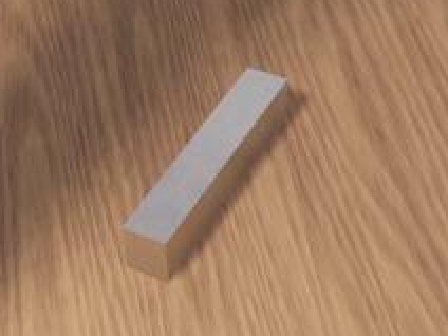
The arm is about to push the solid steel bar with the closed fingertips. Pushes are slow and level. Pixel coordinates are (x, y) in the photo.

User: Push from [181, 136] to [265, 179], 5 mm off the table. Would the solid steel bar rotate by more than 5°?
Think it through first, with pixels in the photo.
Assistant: In the photo, it goes mostly right.
The center of mass is at [210, 169]. Projected to the push's height, it's at [210, 181].
The push's line passes above the center of mass.
Pushing right, above the center of mass, turns it clockwise.
Answer: Yes
